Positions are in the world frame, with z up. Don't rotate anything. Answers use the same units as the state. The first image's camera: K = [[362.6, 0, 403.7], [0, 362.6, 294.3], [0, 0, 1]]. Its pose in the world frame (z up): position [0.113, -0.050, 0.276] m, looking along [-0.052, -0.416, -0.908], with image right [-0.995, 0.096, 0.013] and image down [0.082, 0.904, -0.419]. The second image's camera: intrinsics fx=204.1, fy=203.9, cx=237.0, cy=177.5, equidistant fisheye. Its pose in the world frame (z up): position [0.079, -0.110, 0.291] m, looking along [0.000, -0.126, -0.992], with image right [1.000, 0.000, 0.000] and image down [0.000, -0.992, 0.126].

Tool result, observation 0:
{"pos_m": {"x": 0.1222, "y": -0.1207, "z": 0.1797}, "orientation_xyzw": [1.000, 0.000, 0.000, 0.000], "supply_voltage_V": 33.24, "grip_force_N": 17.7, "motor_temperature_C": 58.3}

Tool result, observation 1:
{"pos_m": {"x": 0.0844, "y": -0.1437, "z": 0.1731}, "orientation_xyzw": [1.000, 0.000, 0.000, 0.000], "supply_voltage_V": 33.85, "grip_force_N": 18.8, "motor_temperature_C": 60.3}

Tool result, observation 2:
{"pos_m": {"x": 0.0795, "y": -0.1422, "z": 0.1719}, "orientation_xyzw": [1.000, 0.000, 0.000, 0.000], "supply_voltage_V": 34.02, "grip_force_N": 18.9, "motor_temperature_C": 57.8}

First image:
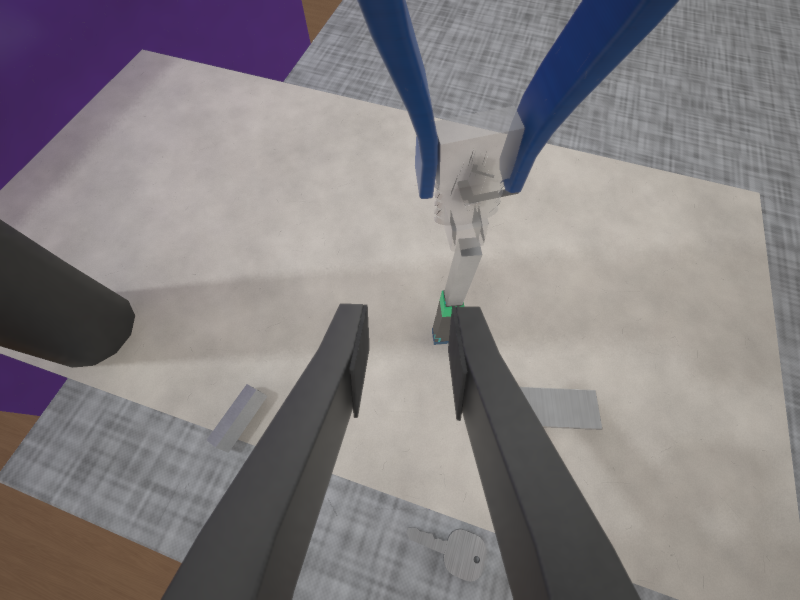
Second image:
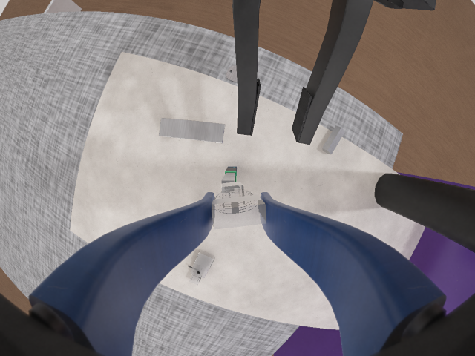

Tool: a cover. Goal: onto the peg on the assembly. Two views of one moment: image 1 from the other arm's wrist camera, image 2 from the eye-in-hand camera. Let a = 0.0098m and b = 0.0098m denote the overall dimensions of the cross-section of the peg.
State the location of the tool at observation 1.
{"x": 0.0844, "y": -0.1437, "z": 0.1731}
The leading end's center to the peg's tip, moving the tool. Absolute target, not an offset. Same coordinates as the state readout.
{"x": 0.0762, "y": -0.1387, "z": 0.1670}
